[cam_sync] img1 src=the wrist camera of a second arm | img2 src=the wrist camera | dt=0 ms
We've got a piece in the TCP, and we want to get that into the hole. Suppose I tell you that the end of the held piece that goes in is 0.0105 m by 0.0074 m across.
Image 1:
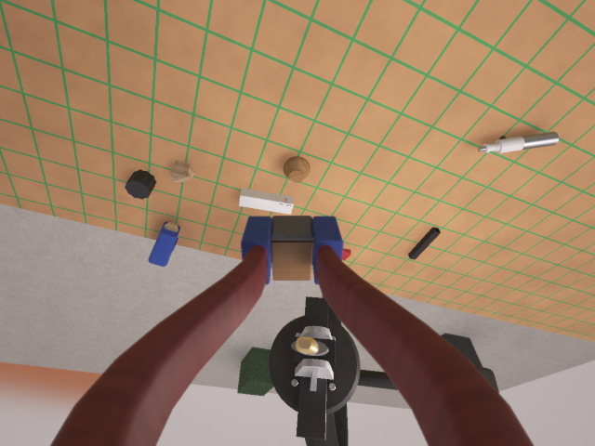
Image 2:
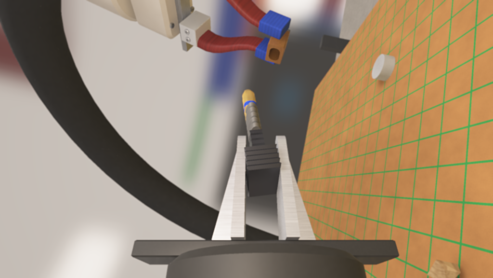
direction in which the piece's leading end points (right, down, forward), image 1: [-0.16, -0.47, -0.87]

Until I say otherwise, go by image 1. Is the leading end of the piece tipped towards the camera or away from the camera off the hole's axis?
towards
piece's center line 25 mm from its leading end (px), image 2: (252, 121)
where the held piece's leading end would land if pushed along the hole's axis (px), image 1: (308, 281)
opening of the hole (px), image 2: (274, 54)
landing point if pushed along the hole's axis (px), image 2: (267, 45)
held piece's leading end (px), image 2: (247, 93)
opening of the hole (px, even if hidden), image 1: (292, 268)
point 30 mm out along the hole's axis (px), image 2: (263, 81)
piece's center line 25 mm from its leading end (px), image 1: (310, 347)
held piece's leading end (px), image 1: (304, 344)

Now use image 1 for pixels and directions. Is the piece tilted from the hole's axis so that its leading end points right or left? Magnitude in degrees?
8 degrees left

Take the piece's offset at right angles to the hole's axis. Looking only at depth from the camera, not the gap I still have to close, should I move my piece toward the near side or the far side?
Toward the far side.
